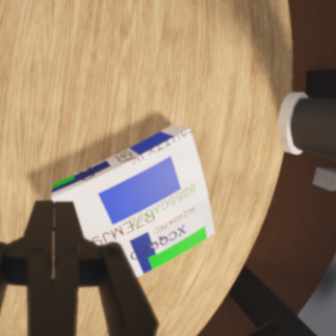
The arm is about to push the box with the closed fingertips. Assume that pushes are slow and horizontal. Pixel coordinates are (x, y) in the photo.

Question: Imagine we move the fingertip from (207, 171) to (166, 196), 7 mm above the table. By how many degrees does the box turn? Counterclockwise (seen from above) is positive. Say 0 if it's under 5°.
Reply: 0
